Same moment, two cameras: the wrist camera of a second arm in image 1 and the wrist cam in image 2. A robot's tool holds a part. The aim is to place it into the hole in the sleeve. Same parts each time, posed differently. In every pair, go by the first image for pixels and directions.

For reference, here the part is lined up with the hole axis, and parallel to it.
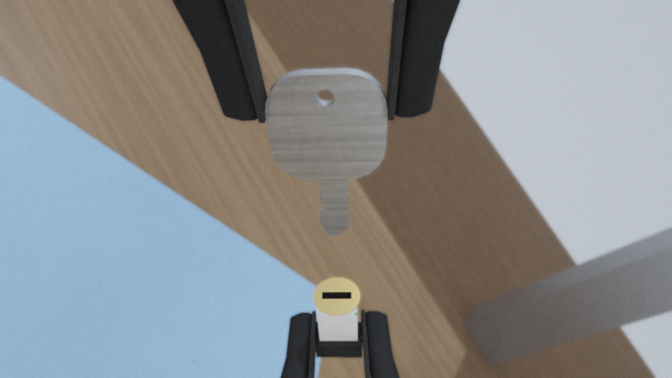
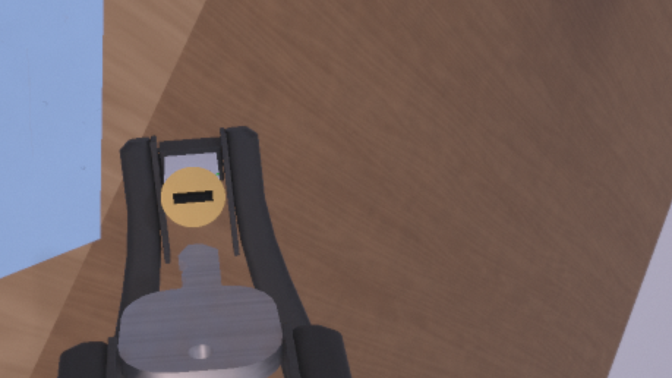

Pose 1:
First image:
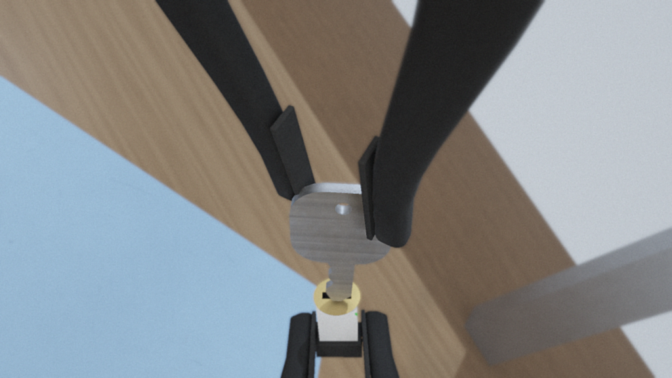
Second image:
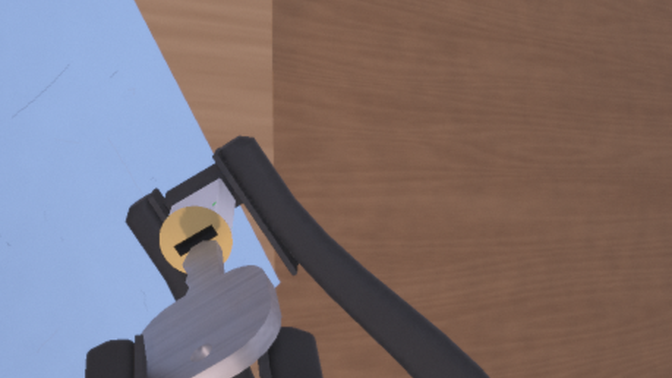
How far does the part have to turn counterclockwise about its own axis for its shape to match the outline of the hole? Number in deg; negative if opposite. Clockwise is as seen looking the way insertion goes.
1

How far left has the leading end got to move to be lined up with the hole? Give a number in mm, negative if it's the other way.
-0.1

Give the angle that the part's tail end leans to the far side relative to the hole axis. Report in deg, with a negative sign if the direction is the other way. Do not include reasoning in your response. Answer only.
-5

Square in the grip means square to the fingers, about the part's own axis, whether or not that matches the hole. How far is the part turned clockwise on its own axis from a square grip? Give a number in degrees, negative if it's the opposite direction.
-28
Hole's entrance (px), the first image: (336, 295)
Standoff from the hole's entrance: 0.9 mm

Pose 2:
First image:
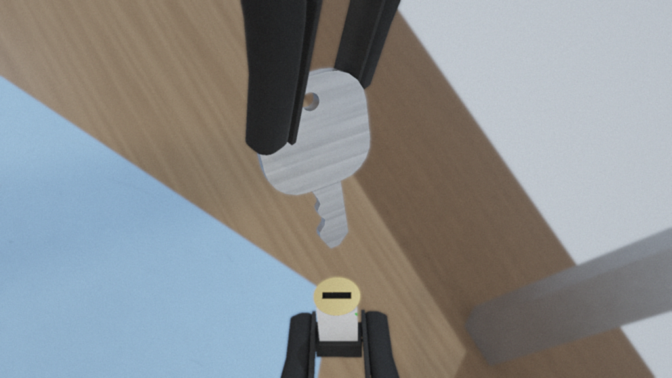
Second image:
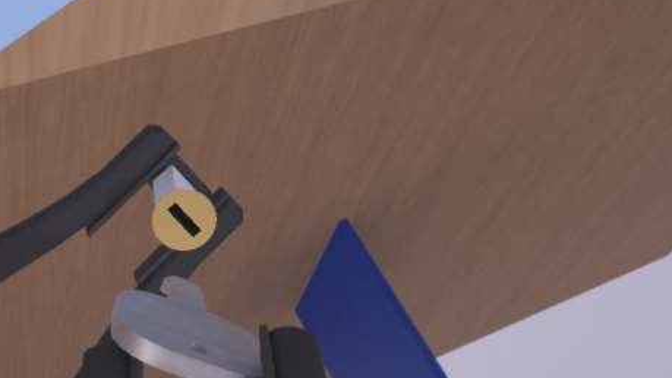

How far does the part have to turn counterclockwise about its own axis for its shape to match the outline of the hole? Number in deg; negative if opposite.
-28

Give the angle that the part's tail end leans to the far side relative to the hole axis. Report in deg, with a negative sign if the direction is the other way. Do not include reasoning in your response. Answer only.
6

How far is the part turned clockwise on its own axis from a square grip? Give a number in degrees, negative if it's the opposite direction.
25
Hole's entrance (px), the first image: (336, 295)
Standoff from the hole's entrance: 26.7 mm

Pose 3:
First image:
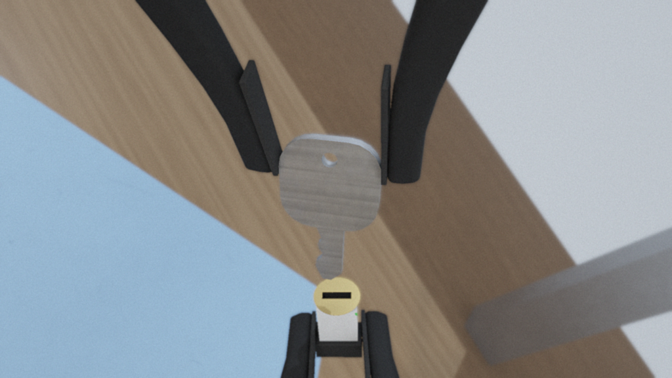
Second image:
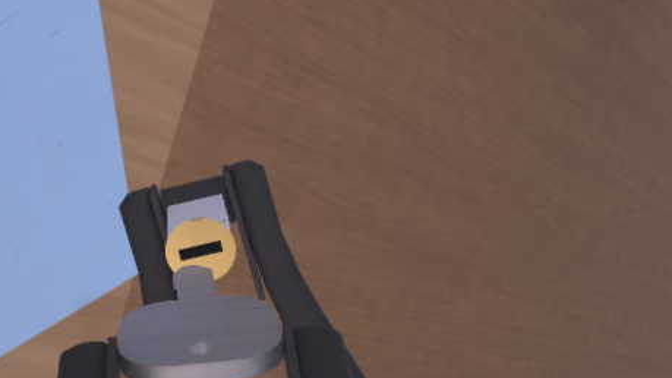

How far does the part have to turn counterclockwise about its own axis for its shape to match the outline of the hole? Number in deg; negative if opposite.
9

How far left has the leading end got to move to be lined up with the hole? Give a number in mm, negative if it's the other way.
-2.4

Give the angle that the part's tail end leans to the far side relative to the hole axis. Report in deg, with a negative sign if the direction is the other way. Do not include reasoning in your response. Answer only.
6

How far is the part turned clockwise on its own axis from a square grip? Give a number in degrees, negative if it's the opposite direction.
0
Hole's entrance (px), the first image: (336, 295)
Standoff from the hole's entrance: 8.6 mm
